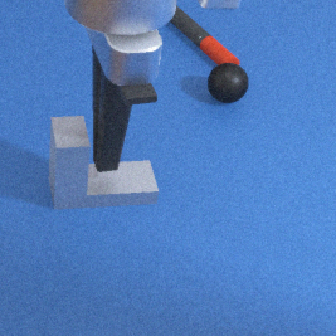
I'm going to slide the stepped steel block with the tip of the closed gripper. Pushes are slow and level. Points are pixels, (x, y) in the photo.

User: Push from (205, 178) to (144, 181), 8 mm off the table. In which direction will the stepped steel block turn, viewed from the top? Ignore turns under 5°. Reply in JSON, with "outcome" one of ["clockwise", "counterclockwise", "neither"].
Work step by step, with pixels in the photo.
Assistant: In the photo, it goes mostly left.
The center of mass is at (84, 169). Projected to the push's height, it's at (83, 184).
The push's line passes through the center of mass.
Pushing left, through the center of mass, slides it with almost no turn.
Answer: {"outcome": "neither"}
